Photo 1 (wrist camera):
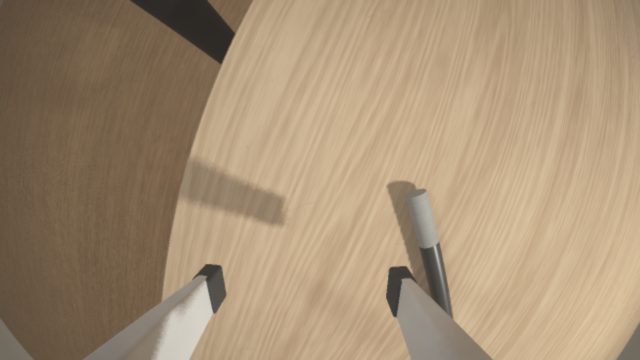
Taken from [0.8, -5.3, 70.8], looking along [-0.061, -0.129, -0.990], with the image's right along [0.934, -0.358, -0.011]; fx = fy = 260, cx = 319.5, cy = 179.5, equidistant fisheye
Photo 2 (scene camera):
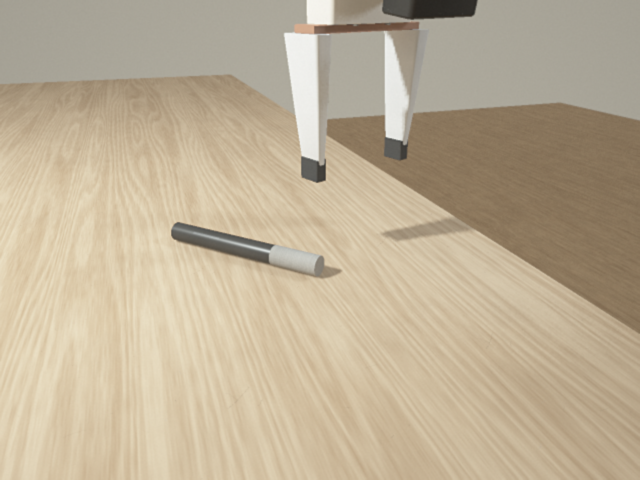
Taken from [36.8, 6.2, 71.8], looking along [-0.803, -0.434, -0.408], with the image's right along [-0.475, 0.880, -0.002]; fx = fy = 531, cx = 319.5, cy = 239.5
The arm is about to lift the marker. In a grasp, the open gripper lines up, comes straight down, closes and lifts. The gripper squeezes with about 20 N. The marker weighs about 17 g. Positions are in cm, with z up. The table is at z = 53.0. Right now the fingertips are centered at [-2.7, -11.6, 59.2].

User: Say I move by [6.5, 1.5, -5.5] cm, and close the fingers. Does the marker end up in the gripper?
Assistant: No.
